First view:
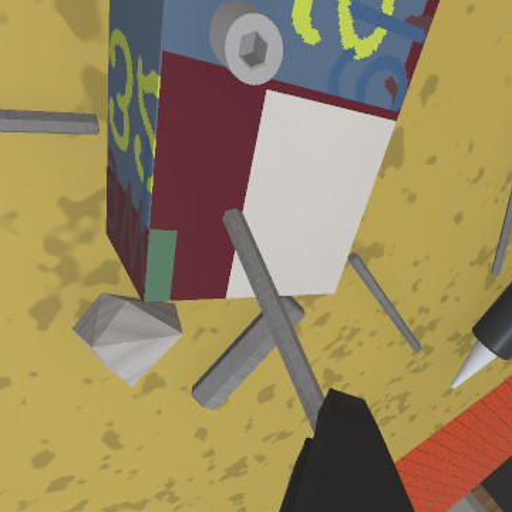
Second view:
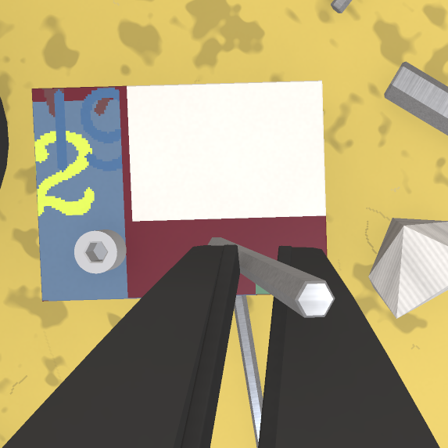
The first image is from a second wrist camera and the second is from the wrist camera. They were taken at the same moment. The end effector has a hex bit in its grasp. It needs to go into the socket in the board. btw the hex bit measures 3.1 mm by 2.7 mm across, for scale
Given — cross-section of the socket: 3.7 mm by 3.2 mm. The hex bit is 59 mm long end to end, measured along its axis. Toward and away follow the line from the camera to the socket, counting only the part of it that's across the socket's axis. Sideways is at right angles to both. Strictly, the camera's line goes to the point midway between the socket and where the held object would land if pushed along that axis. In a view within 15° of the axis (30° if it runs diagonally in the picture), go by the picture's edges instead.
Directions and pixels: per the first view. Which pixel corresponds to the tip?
(232, 215)
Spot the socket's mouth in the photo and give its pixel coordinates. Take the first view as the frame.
(254, 50)
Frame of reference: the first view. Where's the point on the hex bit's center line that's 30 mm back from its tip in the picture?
(310, 394)
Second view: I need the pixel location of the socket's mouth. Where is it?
(95, 252)
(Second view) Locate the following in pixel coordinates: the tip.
(216, 245)
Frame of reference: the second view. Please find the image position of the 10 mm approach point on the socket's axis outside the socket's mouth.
(70, 258)
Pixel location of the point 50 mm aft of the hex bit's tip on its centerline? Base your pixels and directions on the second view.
(286, 283)
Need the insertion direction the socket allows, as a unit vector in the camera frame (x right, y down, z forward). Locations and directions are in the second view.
[0.00, -0.04, 1.00]
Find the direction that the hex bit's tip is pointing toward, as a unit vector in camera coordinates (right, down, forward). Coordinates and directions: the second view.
[-0.30, -0.03, 0.95]
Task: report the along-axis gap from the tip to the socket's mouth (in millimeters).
1 mm
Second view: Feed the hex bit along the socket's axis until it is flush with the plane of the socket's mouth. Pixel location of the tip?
(216, 244)
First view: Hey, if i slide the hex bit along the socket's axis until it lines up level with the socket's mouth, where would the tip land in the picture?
(230, 213)
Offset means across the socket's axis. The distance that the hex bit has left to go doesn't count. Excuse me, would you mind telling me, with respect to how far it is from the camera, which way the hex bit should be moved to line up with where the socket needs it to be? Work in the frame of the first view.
Nearer the camera
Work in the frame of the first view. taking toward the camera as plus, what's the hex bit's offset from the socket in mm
-13 mm
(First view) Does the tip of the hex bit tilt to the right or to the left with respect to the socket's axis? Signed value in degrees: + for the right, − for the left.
14
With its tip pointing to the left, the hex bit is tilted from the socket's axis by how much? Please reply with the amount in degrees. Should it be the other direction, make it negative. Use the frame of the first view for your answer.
-14
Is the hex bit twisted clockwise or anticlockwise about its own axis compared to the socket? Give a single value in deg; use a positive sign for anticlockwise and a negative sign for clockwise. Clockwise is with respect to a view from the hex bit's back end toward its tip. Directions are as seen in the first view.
-3
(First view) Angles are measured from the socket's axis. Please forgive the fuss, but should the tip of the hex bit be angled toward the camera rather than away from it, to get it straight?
No
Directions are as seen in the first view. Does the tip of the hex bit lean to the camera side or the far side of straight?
It leans to the camera side, by 10°.
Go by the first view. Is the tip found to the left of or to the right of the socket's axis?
left
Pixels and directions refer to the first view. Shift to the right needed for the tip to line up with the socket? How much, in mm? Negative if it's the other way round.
17
